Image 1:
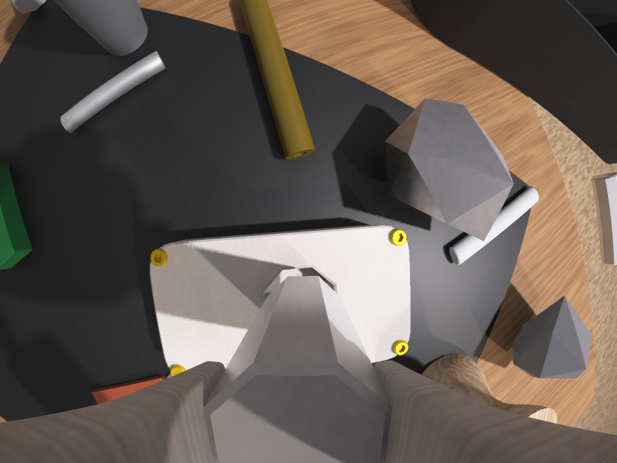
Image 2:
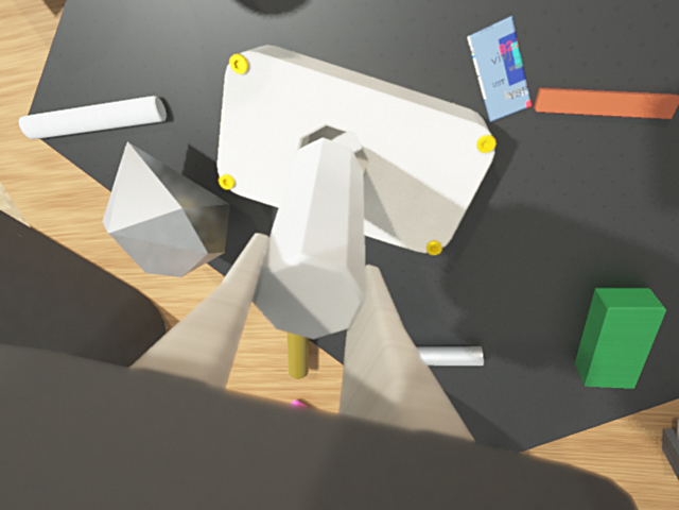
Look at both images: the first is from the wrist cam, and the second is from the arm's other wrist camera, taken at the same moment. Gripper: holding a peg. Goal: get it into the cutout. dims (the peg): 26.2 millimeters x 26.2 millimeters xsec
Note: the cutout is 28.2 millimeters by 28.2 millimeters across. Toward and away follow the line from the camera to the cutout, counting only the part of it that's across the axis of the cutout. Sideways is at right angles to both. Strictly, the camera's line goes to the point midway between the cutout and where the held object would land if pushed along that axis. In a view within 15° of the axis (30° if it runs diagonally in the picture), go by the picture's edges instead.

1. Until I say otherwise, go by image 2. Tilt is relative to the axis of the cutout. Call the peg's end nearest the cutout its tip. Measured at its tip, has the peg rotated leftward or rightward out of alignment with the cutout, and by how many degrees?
Leftward, 8°
